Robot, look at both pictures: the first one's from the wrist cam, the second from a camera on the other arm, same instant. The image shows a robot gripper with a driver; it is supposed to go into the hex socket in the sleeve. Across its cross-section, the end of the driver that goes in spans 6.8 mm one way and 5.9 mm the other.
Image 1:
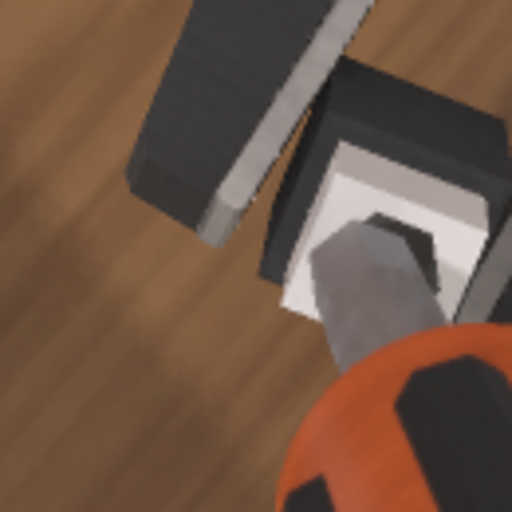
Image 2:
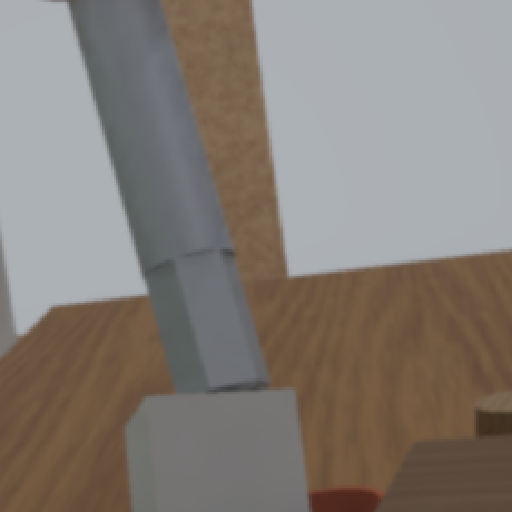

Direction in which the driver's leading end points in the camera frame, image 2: [0.25, 0.93, -0.28]
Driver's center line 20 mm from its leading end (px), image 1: x=409, y=380
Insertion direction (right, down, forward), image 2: [0.09, 0.94, -0.32]
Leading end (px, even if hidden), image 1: x=358, y=268
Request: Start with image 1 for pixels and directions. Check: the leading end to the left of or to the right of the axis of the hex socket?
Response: Left
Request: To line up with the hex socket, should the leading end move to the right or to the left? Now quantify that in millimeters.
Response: 2 mm right
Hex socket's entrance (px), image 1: x=384, y=269
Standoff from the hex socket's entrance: 1 mm
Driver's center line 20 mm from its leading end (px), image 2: x=153, y=139
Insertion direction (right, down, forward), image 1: [-0.02, -0.21, 0.98]
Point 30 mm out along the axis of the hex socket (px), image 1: x=379, y=420
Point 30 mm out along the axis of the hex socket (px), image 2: x=163, y=19
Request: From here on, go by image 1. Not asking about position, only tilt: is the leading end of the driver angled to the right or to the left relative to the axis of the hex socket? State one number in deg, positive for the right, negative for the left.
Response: -9
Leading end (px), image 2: x=226, y=399
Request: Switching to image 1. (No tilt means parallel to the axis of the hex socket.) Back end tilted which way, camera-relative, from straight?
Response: Away from the camera.
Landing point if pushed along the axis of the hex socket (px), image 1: x=358, y=266
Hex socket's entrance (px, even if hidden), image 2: x=207, y=408
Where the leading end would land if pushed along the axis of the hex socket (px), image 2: x=227, y=408
